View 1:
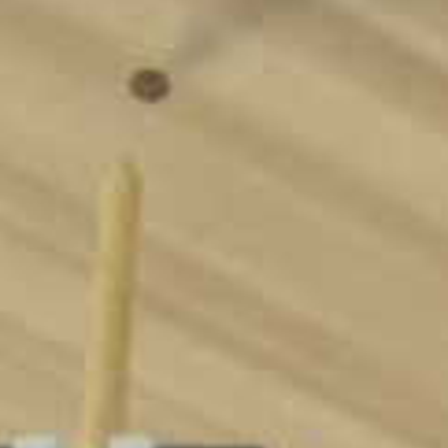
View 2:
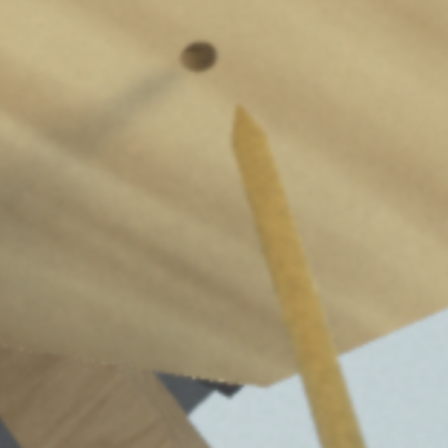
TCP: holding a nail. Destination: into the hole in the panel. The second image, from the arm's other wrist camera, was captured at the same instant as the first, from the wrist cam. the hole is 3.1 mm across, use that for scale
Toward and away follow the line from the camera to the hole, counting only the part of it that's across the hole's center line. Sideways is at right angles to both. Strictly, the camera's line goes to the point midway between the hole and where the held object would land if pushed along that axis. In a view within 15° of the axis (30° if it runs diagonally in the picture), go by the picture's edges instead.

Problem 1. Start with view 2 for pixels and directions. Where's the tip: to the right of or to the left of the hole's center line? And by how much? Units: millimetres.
1.7 mm right

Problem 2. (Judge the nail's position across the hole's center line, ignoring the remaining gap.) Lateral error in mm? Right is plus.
1.7 mm

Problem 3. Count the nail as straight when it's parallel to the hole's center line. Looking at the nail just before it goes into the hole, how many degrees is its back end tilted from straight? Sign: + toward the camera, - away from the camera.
-3°

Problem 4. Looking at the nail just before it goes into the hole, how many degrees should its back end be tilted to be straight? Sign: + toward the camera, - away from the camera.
+3°

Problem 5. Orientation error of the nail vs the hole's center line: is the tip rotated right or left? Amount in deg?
1° right

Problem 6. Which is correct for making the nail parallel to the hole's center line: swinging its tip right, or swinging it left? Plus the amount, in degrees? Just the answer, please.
1° left

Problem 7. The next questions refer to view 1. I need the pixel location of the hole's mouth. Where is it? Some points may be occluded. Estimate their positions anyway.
(149, 85)

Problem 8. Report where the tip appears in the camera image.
(125, 155)

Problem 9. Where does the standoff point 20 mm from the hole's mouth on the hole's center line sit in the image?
(140, 249)

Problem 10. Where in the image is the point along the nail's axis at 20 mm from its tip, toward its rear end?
(112, 316)

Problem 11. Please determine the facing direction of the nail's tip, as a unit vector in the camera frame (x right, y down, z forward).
[0.01, -0.66, 0.75]

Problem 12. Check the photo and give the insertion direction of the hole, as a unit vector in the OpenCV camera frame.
[0.01, -0.71, 0.71]

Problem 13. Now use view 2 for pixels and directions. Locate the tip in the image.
(238, 105)

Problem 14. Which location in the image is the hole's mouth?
(198, 57)

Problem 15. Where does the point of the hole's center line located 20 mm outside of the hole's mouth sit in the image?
(249, 209)

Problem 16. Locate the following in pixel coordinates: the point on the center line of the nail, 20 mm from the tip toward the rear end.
(294, 287)

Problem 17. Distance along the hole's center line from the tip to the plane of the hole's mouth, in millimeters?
7.9 mm

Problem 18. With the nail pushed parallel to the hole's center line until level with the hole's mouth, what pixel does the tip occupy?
(218, 50)

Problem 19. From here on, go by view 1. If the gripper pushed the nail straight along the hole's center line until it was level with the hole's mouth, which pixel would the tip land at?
(129, 93)
